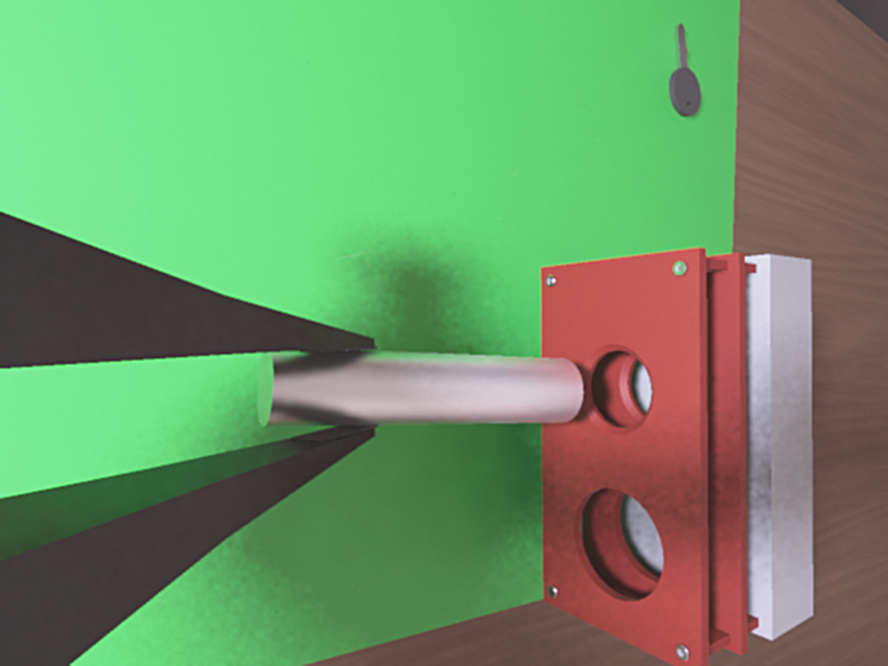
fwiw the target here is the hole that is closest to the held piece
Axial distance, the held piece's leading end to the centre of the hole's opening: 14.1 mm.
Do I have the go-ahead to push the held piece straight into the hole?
Not yet. Tilt the held piece's rear end 5° toward the bottom of the picture and 8° to the near side, pivoting on its tip. Move the held piece 8.9 mm to the near side. Then guide it straight in.
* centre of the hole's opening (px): (614, 389)
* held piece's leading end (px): (562, 390)
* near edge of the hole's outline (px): (647, 386)
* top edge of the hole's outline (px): (609, 350)
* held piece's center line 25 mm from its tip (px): (495, 389)
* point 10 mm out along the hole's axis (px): (593, 391)
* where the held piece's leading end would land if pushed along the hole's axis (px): (592, 387)
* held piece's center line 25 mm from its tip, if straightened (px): (503, 395)
